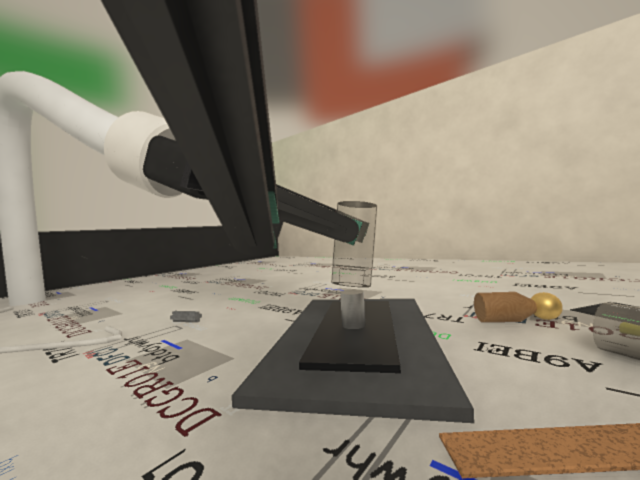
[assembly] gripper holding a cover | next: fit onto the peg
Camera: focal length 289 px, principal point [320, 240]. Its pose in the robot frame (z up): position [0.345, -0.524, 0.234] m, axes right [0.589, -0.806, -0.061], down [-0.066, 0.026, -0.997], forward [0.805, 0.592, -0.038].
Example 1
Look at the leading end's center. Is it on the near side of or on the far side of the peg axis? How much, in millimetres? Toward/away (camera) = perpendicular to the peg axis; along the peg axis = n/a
Unclear from this view: somewhere between 13.0 mm to the near side and 2.0 mm to the far side. I'd look again from closer, or from another side.
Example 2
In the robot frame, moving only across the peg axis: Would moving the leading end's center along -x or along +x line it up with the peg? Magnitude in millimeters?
6.3 mm +x
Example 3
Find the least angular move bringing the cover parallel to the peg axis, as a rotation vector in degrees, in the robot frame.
[-4, -9, 0]
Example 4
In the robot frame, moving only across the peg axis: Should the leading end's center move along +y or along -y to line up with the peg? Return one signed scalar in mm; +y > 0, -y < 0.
3.3
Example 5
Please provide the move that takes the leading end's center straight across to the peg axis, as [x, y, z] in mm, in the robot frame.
[6.3, 3.3, 0.0]
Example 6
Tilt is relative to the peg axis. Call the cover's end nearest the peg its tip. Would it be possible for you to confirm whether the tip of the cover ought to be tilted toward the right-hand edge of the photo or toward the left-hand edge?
It ought to be tilted toward the right-hand edge.
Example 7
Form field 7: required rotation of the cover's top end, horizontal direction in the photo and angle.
Left, 8°
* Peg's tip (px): [351, 291]
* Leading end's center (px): [350, 284]
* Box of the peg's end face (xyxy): [340, 289, 363, 294]
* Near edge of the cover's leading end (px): [351, 286]
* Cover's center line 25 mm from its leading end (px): [353, 251]
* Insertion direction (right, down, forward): [0.06, 1.00, 0.04]
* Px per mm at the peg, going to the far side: 0.3
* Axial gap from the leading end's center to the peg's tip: 7.0 mm
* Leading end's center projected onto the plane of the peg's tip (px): [351, 293]
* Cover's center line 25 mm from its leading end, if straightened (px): [349, 251]
